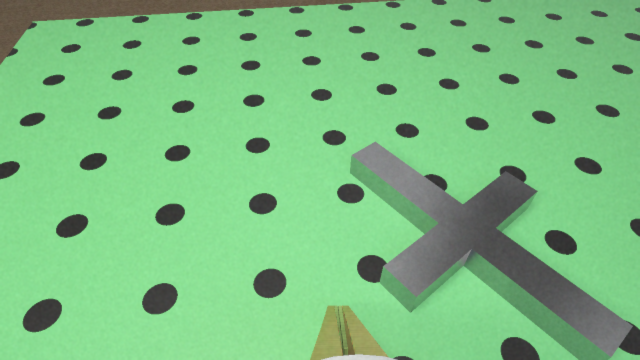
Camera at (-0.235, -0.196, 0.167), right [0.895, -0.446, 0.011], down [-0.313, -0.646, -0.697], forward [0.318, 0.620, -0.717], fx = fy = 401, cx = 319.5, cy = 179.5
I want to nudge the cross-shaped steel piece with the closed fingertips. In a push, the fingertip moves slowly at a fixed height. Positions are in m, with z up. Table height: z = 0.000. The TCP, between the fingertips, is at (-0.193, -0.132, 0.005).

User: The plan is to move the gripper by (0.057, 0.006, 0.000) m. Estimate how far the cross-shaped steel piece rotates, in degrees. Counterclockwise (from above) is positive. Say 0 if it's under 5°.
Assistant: 0

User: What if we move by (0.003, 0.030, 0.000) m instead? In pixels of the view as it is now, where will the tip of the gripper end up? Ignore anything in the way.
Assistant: (313, 260)
